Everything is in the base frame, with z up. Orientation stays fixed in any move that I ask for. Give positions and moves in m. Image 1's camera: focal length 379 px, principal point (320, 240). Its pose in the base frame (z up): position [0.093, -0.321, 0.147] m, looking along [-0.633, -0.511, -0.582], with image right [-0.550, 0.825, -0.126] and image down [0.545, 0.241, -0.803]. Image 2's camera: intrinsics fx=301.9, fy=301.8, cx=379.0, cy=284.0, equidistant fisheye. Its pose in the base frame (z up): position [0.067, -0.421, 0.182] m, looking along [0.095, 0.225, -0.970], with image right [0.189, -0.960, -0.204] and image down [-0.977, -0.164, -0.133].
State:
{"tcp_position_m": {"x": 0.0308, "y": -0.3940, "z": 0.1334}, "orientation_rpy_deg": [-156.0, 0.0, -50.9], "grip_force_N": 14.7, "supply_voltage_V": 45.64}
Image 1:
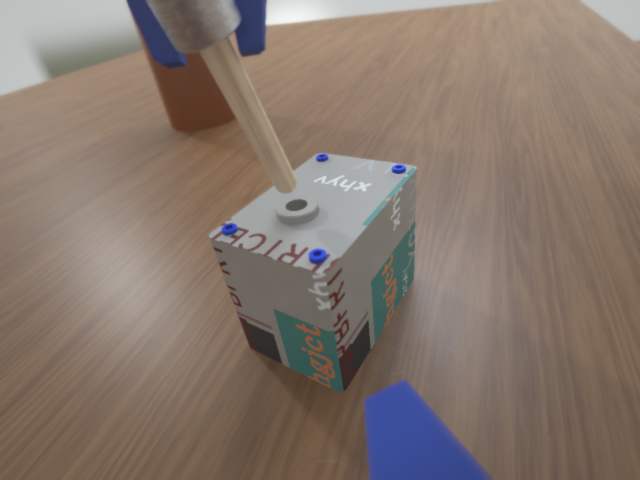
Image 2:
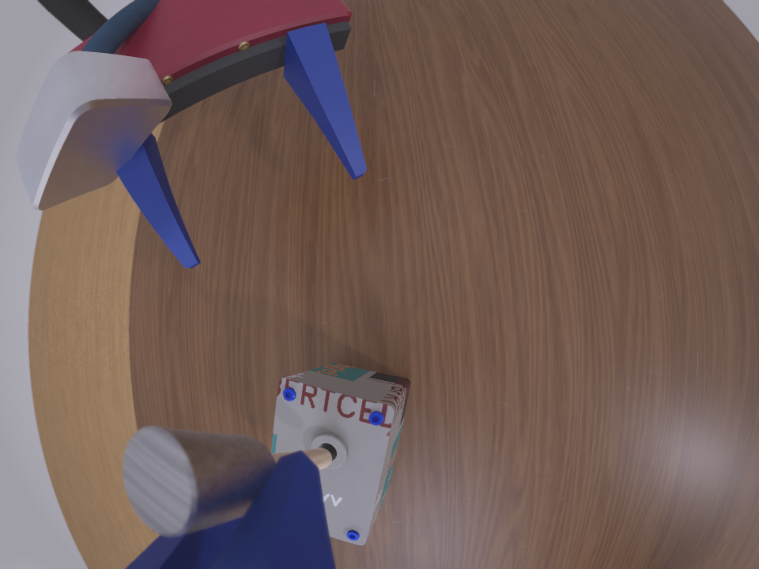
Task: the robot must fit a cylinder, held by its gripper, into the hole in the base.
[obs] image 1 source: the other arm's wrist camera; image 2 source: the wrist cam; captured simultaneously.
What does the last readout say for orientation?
[-156.0, 0.0, -50.9]
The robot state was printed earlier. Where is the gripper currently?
{"x": 0.0308, "y": -0.3940, "z": 0.1334}
